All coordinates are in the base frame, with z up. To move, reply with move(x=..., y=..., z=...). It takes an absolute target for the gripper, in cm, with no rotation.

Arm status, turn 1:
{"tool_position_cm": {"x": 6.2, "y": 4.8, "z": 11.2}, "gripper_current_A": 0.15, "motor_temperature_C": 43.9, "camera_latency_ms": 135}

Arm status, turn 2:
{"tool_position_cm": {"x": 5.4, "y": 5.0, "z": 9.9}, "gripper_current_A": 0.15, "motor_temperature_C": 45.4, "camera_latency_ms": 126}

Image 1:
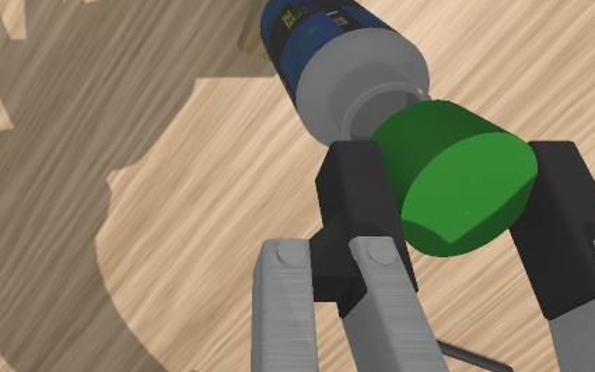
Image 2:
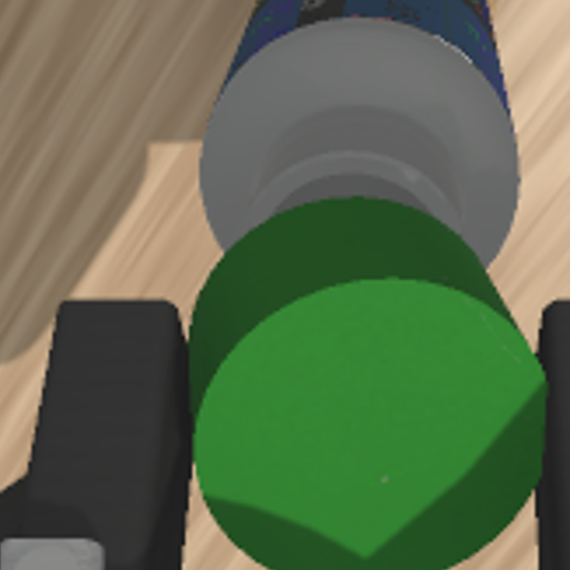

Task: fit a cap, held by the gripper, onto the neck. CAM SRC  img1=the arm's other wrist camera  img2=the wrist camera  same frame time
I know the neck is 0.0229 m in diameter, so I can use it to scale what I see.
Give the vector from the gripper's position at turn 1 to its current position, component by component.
{"x": -0.8, "y": 0.2, "z": -1.3}
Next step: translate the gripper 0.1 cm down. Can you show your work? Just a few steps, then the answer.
Now at {"x": 5.4, "y": 5.0, "z": 9.9}
Move by {"x": 0.0, "y": 0.0, "z": -0.1}
x: 5.4 + 0.0 = 5.4
y: 5.0 + 0.0 = 5.0
z: 9.9 - 0.1 = 9.8
Answer: move(x=5.4, y=5.0, z=9.8)
